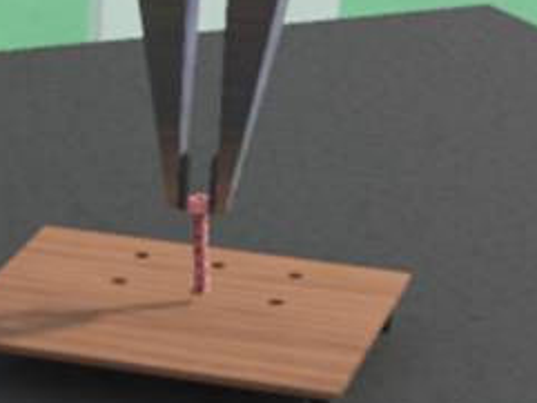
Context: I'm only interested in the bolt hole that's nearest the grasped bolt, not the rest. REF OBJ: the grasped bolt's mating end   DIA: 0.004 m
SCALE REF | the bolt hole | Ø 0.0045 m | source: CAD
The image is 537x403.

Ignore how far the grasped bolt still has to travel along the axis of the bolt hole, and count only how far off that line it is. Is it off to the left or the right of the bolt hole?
right
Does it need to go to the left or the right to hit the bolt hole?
left
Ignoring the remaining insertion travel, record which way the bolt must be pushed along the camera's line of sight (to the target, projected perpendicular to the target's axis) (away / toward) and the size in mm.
Away, 6.9 mm
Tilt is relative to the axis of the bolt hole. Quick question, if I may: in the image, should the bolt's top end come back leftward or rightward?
It should come back 5.1° rightward.
